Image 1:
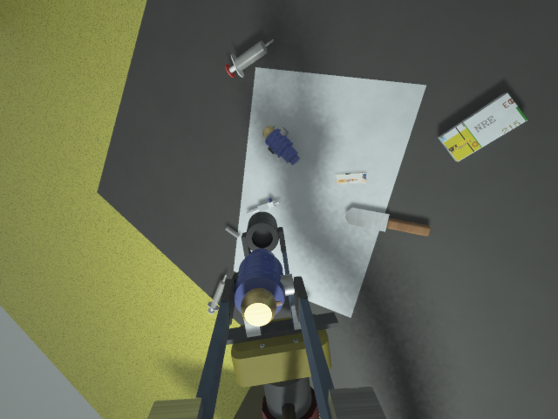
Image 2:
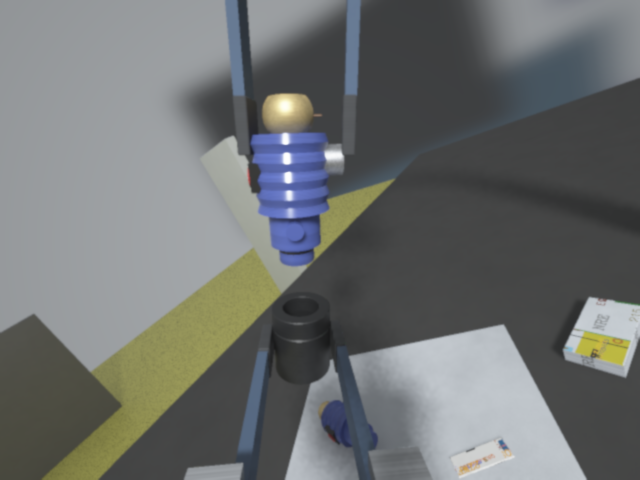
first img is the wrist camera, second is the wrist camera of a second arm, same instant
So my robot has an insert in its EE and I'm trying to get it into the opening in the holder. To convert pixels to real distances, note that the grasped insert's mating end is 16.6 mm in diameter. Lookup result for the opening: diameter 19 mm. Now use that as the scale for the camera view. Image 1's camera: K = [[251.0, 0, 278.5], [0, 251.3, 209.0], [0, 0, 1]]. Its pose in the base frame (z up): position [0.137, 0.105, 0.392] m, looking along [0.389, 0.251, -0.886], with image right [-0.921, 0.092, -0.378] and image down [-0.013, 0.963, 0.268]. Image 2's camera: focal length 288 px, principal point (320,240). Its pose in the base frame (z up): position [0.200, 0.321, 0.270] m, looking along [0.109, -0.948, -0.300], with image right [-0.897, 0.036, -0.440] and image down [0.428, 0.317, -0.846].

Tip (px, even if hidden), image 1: (261,257)
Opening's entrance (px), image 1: (262,238)
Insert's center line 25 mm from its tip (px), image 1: (260,272)
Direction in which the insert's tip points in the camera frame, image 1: [-0.04, -0.27, 0.96]
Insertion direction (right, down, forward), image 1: [-0.06, -0.26, 0.96]
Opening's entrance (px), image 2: (300,306)
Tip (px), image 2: (297,259)
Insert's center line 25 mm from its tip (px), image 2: (294,208)
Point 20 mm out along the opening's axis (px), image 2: (299,271)
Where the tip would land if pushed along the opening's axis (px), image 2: (299,311)
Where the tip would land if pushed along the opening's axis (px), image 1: (262,243)

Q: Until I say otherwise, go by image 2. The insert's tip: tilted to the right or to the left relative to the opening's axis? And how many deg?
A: 1° right

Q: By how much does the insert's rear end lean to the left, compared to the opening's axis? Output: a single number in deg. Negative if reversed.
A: 1

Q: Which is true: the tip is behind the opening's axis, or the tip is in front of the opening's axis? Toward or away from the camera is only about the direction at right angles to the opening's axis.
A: In front

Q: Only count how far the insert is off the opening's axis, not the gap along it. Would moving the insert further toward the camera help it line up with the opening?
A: No
